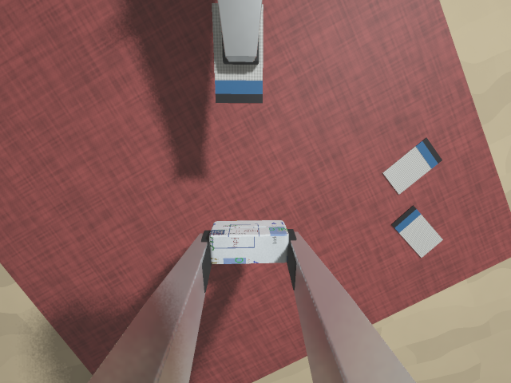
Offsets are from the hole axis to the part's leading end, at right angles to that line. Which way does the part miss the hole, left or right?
left
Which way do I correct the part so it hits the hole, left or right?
right
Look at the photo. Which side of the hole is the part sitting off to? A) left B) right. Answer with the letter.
A
